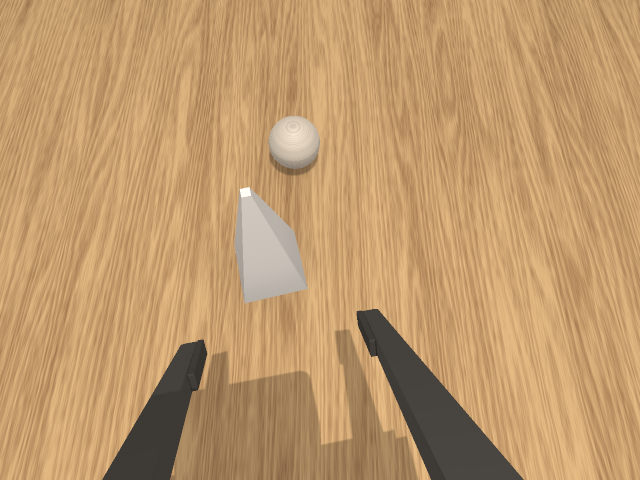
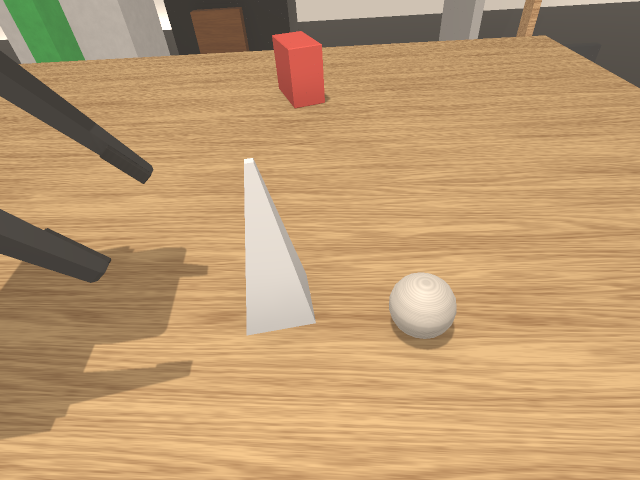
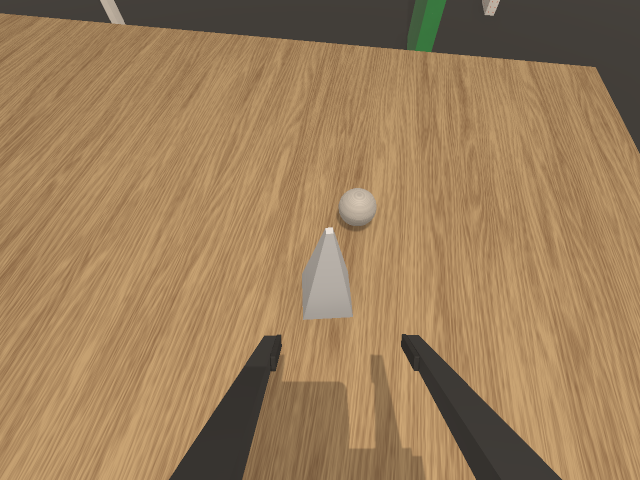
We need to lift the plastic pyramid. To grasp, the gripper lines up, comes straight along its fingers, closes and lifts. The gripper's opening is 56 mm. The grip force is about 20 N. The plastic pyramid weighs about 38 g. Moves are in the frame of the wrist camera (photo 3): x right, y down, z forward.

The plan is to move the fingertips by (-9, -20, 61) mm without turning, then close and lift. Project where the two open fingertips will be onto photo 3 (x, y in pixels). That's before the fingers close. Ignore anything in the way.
(280, 280) and (364, 280)

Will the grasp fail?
No

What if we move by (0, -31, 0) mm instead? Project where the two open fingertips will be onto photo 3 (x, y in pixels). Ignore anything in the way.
(281, 275) and (400, 274)

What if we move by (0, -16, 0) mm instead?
(281, 306) and (400, 305)

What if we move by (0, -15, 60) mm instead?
(292, 288) and (377, 288)

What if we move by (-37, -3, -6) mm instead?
(197, 336) and (321, 336)

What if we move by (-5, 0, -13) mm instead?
(265, 350) and (396, 350)

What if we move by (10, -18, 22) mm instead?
(304, 293) and (408, 293)

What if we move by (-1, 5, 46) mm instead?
(289, 325) and (380, 324)

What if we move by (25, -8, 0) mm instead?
(335, 323) and (454, 323)
